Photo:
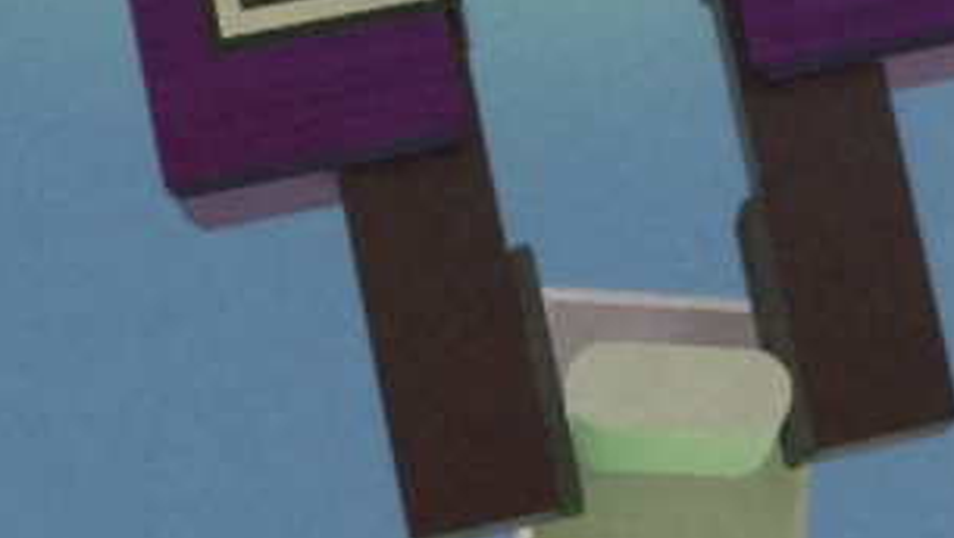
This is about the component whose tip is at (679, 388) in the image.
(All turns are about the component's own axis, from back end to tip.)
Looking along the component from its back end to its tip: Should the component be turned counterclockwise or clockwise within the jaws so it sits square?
clockwise
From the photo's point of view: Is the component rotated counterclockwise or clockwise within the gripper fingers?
clockwise
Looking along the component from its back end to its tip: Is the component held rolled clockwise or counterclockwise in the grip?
counterclockwise
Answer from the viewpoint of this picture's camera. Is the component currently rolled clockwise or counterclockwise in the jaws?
clockwise
